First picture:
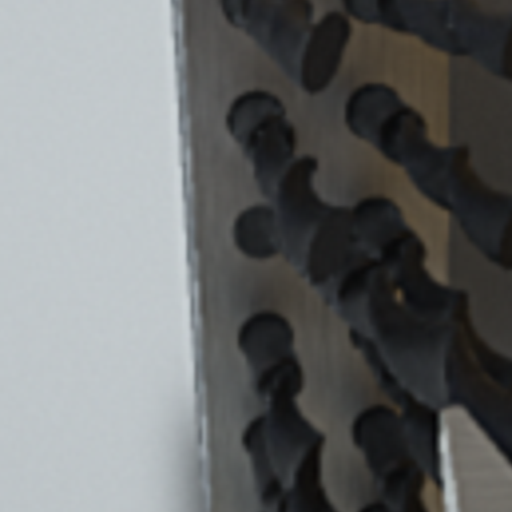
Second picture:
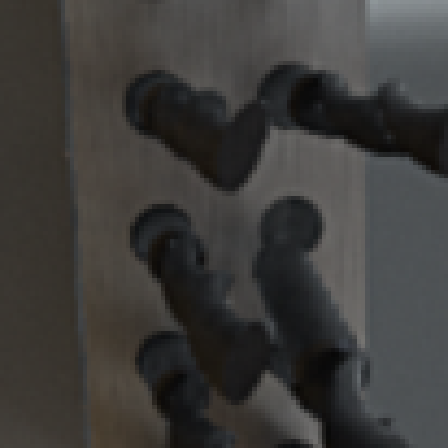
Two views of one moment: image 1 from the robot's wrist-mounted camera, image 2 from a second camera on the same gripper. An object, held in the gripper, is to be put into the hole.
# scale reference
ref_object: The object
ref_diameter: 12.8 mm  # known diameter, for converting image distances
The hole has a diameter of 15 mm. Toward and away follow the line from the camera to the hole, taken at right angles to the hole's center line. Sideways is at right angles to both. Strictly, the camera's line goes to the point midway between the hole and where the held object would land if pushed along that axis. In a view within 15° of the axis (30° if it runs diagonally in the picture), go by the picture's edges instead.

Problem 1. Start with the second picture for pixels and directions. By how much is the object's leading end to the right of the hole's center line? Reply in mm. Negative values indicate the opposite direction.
-5.7
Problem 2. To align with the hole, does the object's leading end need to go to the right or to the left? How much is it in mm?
right, 5.7 mm
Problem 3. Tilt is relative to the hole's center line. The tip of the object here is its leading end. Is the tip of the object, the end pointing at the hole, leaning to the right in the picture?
Yes
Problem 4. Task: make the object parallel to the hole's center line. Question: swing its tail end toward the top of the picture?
yes
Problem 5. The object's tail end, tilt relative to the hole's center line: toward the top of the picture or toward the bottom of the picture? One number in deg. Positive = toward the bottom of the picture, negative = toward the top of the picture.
6
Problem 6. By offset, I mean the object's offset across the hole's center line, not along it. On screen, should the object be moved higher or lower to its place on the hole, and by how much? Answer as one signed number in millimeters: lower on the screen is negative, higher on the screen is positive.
+5.9 mm
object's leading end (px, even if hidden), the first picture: (292, 227)
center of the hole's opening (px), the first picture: (261, 231)
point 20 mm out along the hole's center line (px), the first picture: (271, 259)
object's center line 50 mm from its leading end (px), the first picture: (355, 284)
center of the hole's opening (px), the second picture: (291, 227)
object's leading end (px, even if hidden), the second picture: (280, 266)
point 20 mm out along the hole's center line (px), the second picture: (315, 245)
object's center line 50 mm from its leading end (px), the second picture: (325, 361)
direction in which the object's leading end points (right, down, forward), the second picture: [0.03, -0.33, 0.94]
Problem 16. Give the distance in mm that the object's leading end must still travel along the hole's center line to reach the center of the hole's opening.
Can't tell exactly from this far: about 3 to 28 mm. A closer look would settle it.
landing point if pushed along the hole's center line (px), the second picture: (265, 253)
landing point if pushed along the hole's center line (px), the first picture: (283, 209)
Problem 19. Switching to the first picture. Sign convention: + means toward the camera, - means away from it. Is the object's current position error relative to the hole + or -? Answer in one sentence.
The error is +.
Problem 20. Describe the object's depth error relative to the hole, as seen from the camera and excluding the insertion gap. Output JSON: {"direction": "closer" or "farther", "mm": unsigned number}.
{"direction": "closer", "mm": 3.2}
